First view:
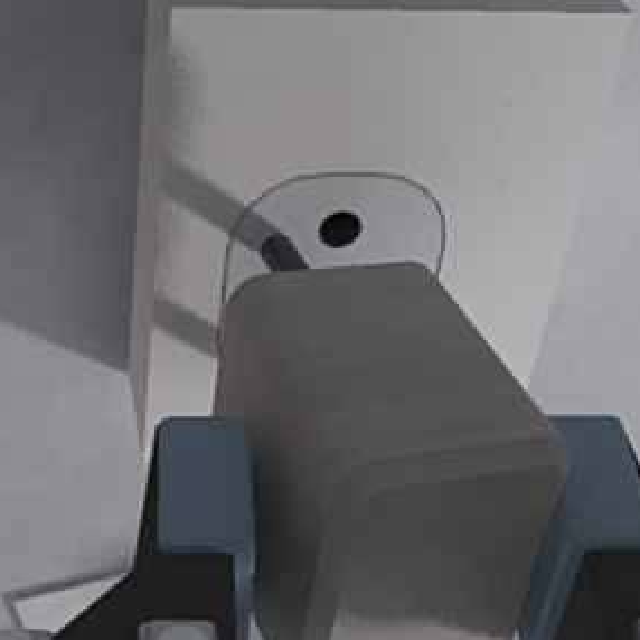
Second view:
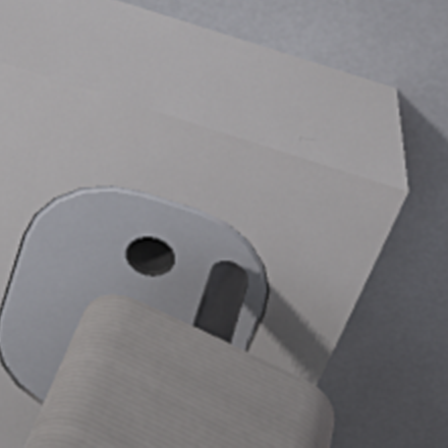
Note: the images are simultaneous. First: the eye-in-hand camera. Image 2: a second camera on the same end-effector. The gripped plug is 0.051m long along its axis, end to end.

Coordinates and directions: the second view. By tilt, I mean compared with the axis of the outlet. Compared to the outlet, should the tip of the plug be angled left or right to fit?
Left.
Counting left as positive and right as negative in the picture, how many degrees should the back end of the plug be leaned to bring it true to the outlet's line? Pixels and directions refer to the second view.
-9°
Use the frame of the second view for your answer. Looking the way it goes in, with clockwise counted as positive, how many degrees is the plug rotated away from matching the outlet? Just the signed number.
+2
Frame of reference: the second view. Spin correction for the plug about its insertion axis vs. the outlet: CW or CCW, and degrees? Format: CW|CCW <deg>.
CCW 2
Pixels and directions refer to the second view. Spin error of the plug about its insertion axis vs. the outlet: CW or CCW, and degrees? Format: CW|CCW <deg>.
CW 2
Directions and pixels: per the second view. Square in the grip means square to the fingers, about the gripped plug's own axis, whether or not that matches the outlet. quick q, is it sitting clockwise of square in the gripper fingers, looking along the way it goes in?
yes
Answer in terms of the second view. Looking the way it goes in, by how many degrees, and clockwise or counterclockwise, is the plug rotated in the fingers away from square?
It's rotated 5° clockwise away from square.
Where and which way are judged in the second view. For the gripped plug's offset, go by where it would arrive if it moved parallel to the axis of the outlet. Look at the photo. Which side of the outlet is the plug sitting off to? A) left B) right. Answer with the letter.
B
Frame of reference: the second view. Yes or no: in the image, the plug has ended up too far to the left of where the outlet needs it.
No
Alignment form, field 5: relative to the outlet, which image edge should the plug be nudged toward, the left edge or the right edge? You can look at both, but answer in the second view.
Left edge
